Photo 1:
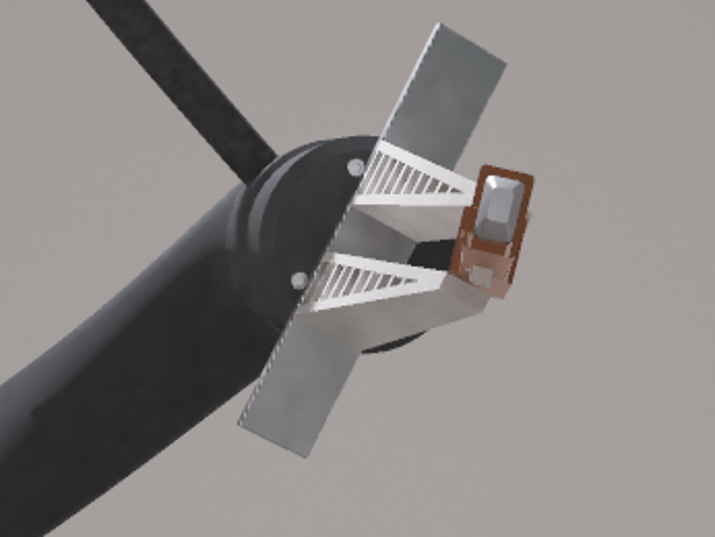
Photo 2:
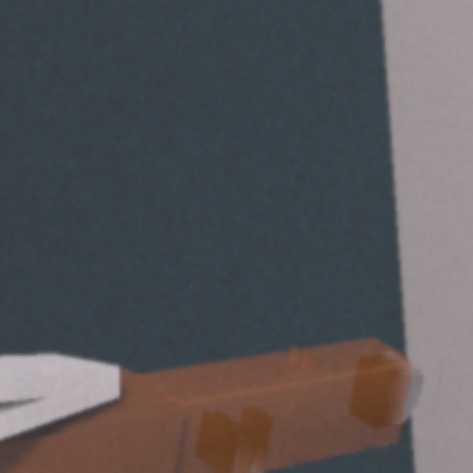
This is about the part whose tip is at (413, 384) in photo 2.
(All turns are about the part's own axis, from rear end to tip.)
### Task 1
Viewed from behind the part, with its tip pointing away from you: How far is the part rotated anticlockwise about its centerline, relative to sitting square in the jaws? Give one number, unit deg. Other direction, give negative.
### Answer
-14
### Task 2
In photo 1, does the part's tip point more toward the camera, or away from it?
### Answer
Toward
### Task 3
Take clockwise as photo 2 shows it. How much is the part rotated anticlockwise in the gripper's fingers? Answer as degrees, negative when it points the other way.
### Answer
-14
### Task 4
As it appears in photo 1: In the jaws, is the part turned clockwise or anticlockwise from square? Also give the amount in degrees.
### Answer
Anticlockwise, 14°
